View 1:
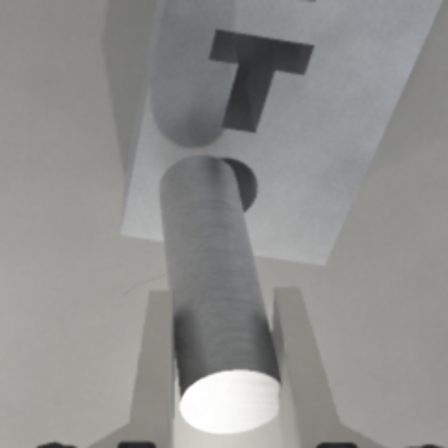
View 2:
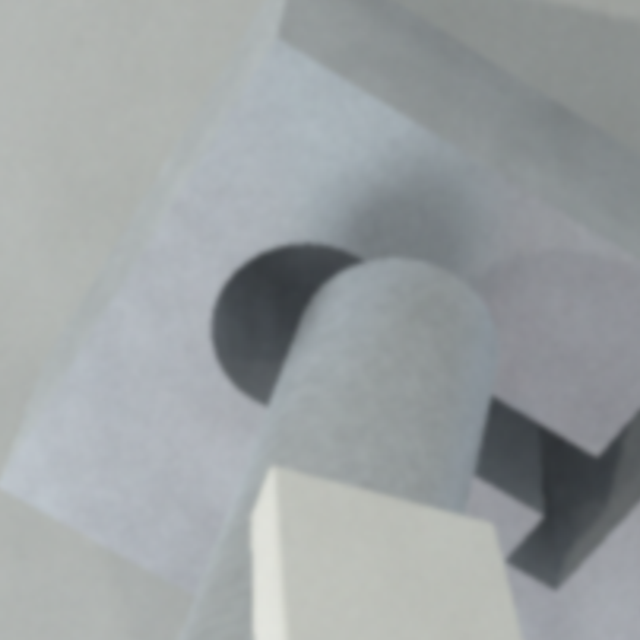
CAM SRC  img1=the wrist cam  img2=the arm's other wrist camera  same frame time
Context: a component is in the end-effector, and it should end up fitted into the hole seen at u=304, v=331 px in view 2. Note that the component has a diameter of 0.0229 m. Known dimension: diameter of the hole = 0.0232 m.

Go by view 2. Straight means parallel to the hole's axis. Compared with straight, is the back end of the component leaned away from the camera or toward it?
Away from the camera
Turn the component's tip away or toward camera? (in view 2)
away
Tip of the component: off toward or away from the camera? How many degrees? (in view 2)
Toward, 2°
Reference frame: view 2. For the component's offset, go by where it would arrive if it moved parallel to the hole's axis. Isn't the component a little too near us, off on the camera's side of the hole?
Yes
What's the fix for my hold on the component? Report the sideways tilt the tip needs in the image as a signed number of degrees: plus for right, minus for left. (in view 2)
-6°
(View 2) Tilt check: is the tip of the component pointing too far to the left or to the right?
right
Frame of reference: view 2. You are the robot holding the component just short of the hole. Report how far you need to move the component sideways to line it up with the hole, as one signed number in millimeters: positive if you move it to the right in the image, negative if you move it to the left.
-11 mm
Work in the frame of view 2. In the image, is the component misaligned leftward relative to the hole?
No
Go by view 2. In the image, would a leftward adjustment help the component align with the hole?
Yes
